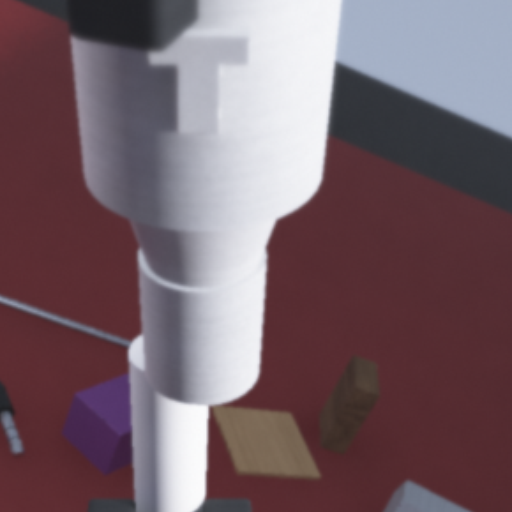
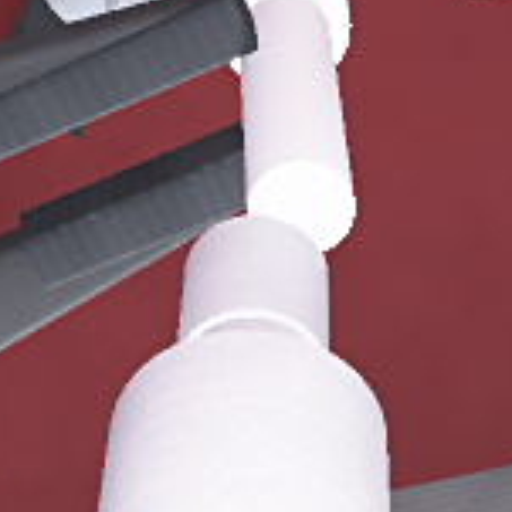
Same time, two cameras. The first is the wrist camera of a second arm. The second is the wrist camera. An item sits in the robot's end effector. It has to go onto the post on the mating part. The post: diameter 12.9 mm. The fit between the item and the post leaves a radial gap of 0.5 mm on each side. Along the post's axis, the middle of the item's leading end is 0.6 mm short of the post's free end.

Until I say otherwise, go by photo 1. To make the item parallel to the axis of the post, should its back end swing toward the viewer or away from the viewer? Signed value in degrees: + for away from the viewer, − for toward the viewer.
3

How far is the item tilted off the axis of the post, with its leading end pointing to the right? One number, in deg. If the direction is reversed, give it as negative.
1

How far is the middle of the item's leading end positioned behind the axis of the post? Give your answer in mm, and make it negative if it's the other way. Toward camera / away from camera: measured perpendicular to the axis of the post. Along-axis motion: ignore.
-8

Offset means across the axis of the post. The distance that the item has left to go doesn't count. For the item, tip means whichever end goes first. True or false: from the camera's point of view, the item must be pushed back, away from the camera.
True

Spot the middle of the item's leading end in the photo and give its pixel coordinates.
(201, 368)

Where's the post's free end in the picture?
(169, 341)

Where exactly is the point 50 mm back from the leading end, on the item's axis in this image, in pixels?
(203, 24)

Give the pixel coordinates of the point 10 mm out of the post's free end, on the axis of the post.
(168, 286)

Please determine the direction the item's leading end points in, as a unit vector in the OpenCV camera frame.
[0.02, 0.69, 0.72]

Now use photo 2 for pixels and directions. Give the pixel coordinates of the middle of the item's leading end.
(256, 276)

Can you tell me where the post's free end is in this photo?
(301, 218)

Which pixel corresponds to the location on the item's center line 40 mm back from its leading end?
(246, 487)

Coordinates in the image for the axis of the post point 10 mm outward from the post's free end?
(305, 263)

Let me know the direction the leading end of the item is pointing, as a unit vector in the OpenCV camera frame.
[0.03, -0.66, 0.75]

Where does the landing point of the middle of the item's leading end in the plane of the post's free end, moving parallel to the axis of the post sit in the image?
(256, 273)

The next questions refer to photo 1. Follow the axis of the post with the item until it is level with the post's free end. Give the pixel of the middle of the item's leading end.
(201, 371)

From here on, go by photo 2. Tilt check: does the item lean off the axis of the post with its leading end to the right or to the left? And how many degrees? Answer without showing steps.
Right, 3°

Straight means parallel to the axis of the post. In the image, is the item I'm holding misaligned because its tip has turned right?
Yes

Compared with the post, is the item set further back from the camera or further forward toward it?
Further back

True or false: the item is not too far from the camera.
False
